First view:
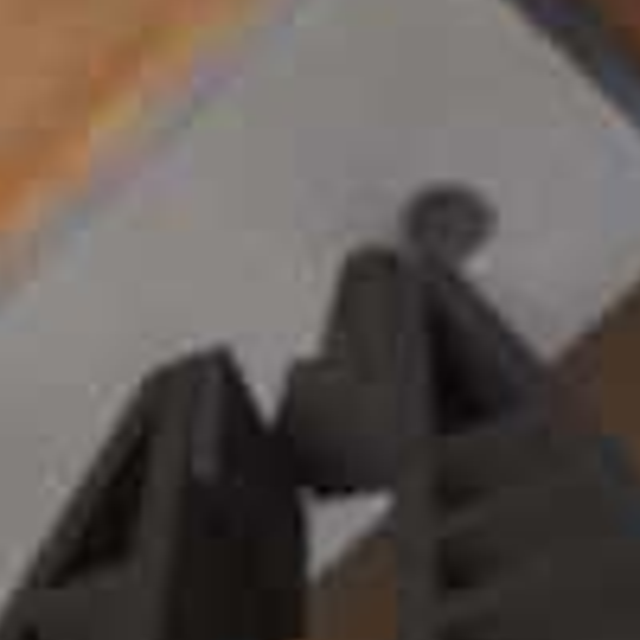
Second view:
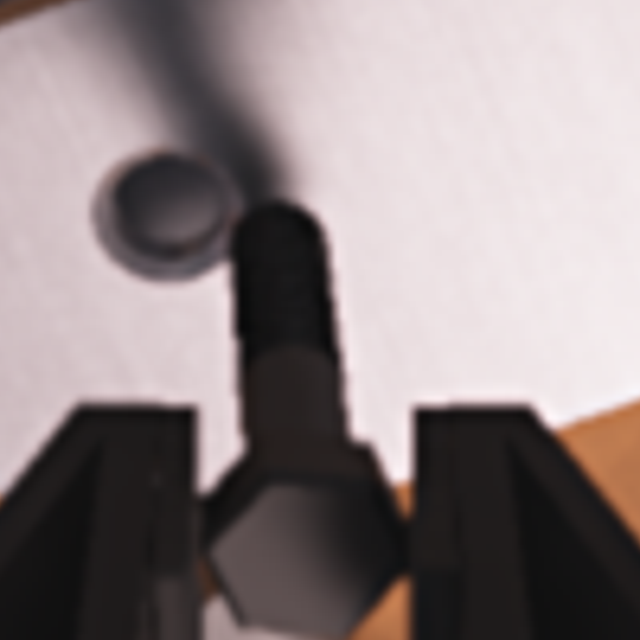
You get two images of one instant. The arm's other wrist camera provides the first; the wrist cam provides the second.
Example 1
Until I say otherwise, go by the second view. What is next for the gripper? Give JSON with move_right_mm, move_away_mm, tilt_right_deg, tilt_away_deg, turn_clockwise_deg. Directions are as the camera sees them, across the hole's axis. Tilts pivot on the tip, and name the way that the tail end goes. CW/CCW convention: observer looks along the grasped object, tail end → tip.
{"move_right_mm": -6.2, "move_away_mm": 0.4, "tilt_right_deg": -3, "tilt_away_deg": -2, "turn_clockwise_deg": 0}
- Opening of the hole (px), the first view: (448, 232)
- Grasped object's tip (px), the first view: (375, 278)
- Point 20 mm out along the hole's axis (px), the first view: (451, 325)
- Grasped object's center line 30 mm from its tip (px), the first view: (341, 427)
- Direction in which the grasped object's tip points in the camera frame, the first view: [0.05, -0.38, 0.93]
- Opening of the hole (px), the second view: (167, 216)
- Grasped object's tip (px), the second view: (278, 244)
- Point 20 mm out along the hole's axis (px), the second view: (154, 384)
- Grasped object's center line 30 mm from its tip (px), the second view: (305, 538)
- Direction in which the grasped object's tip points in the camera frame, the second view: [-0.09, -0.54, 0.84]
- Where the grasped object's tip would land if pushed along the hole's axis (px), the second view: (278, 215)
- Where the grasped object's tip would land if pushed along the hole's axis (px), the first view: (376, 262)
